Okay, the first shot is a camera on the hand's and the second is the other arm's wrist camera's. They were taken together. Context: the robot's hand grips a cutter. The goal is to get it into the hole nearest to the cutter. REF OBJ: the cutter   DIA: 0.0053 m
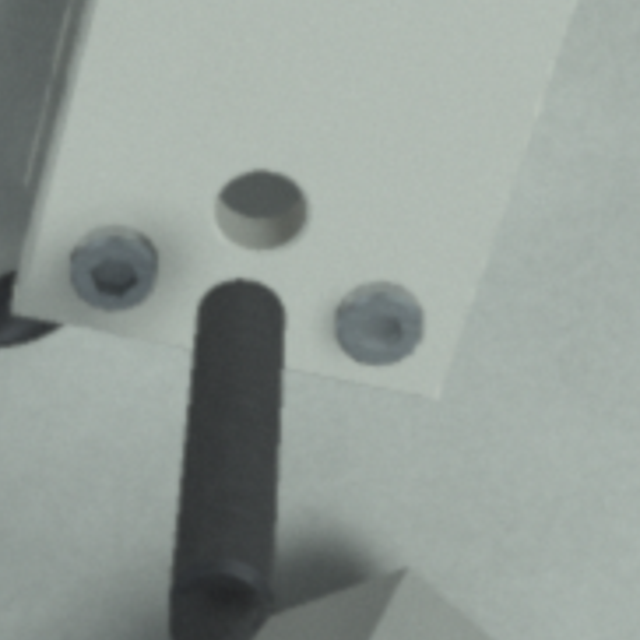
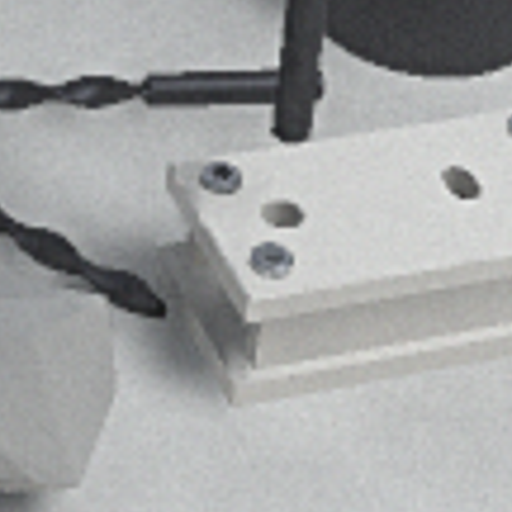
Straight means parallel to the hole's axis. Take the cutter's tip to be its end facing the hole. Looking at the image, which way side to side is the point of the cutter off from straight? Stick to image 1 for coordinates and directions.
Right
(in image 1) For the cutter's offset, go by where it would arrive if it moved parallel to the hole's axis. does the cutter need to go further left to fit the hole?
no
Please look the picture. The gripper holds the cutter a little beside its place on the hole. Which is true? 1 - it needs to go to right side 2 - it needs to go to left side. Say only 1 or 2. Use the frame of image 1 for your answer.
1
